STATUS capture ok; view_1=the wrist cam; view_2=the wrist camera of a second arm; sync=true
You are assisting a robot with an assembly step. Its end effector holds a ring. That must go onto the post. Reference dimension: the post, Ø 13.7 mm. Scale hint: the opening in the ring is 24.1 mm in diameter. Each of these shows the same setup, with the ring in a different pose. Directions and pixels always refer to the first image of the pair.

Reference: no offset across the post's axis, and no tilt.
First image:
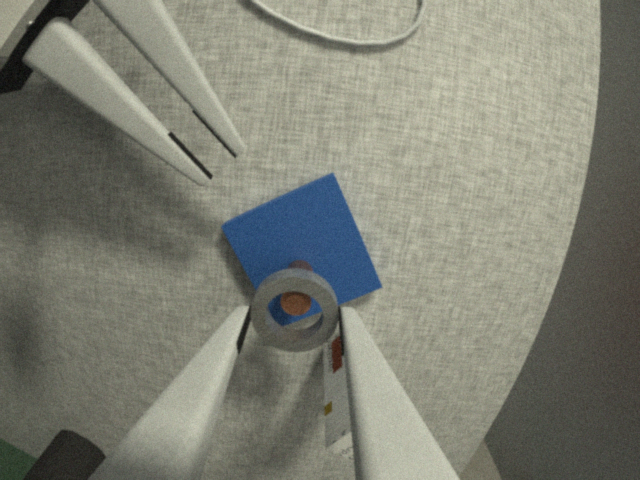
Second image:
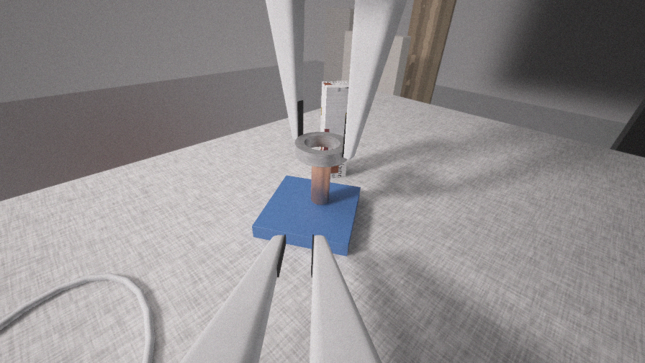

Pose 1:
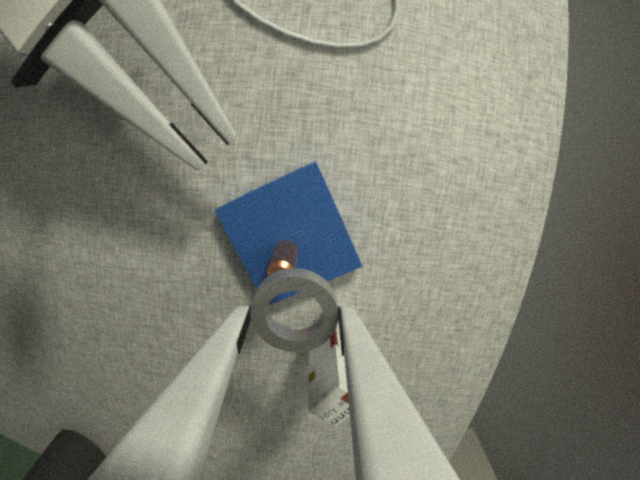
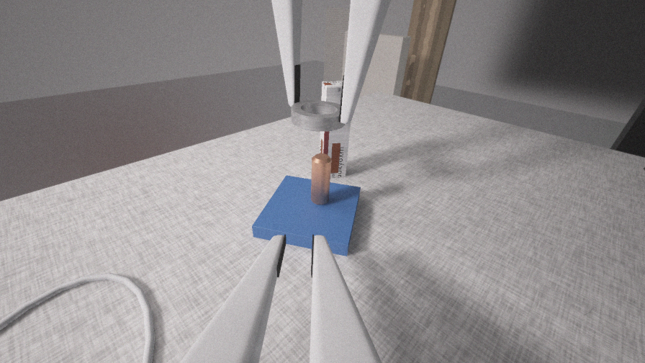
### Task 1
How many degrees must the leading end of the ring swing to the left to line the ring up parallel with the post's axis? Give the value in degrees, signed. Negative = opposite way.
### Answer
0.5
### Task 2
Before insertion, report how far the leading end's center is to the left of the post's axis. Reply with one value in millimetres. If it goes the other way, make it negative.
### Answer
-9.2
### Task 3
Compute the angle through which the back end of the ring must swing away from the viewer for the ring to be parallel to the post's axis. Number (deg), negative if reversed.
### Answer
-1.4
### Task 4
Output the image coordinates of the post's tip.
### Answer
(280, 275)

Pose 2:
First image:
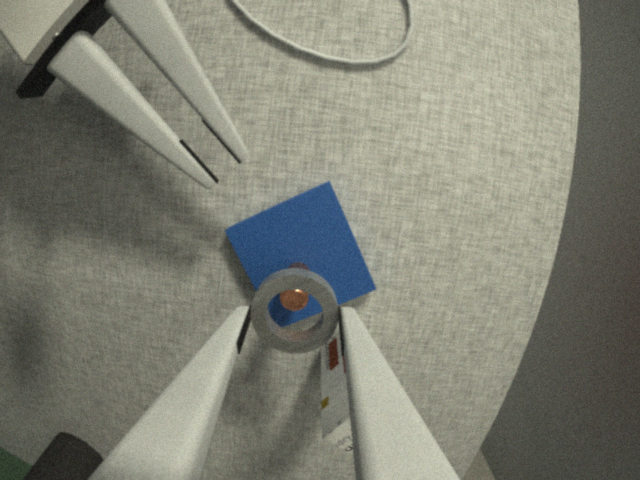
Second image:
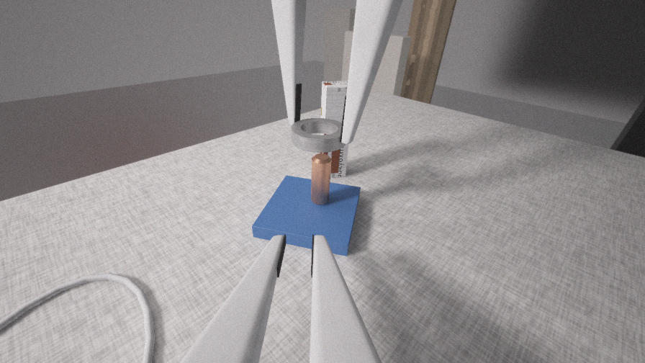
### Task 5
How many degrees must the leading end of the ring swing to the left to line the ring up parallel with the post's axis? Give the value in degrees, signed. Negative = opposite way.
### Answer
-0.3
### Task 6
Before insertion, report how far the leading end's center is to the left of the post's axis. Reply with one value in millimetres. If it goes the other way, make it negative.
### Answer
-1.2
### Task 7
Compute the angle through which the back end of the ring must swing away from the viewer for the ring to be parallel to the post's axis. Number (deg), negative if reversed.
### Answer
0.1
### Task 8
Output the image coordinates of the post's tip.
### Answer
(293, 299)

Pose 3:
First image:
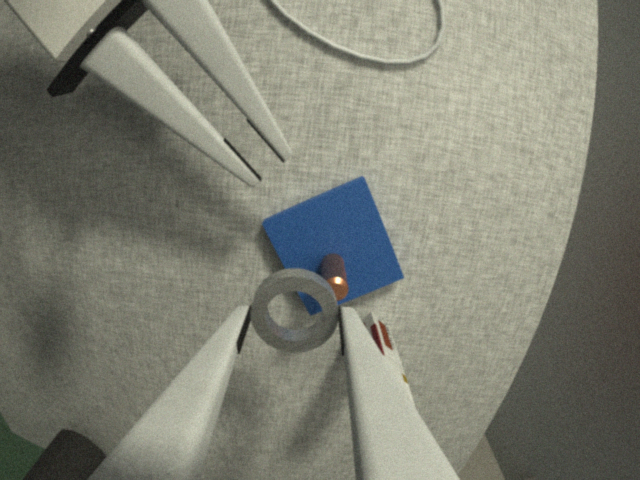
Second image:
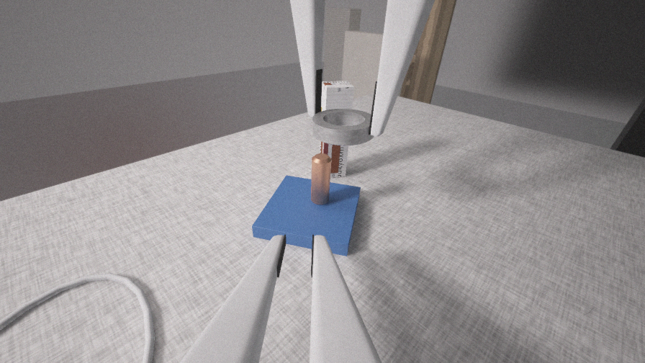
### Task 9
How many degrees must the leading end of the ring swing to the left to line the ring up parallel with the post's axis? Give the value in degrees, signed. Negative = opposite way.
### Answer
-1.8
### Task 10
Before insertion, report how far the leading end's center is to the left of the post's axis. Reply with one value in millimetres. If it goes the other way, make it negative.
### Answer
18.7
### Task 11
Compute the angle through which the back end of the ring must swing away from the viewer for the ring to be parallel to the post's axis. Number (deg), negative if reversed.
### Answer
1.0
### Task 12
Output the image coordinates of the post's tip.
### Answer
(335, 291)

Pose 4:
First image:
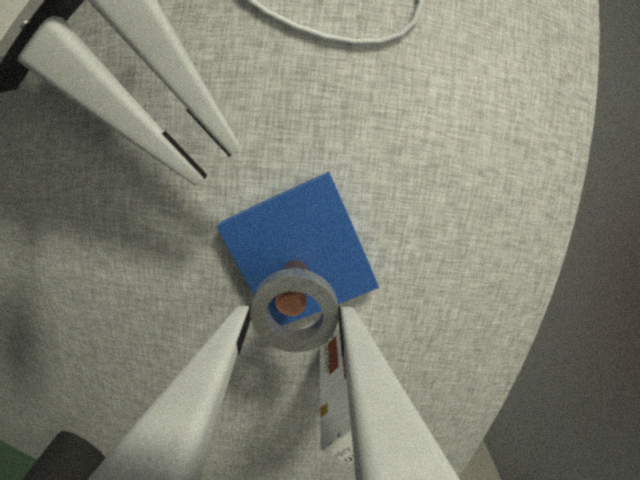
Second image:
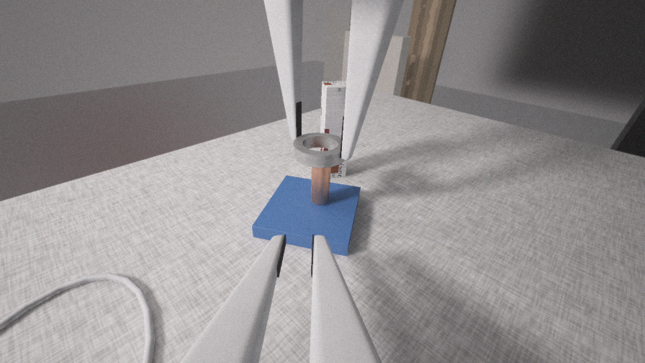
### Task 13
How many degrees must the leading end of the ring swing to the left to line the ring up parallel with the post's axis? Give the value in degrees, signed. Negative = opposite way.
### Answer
0.0
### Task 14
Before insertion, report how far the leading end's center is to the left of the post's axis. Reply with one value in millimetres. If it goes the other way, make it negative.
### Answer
-2.2
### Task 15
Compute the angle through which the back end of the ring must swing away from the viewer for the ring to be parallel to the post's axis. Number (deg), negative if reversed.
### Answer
0.0
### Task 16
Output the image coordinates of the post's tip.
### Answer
(290, 304)

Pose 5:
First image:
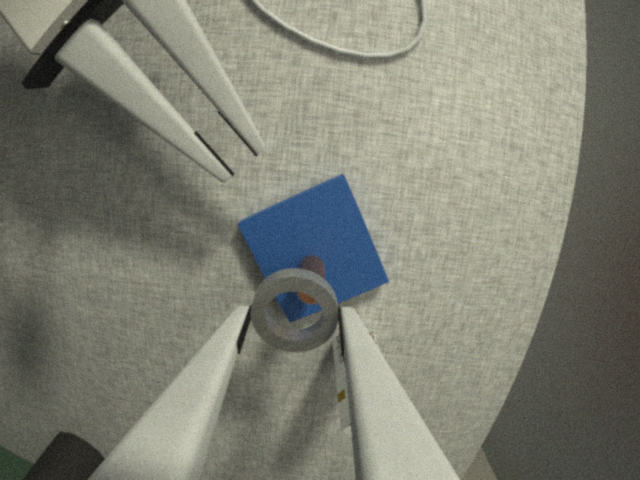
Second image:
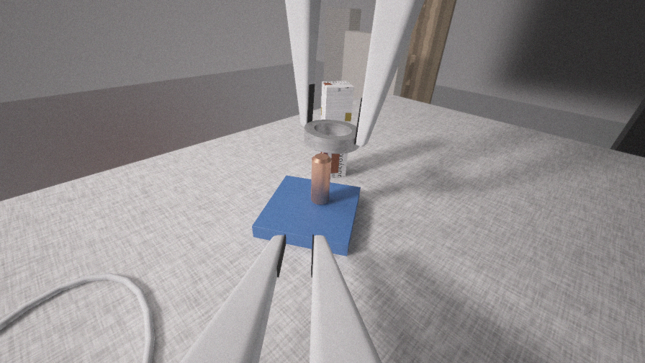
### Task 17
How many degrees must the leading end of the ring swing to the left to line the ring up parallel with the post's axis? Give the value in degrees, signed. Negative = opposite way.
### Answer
0.7
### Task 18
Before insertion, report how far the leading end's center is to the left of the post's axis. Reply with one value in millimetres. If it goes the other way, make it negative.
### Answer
6.9
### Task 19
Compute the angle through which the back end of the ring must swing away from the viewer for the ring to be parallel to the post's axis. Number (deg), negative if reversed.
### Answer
-3.1
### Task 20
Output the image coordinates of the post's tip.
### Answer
(311, 293)
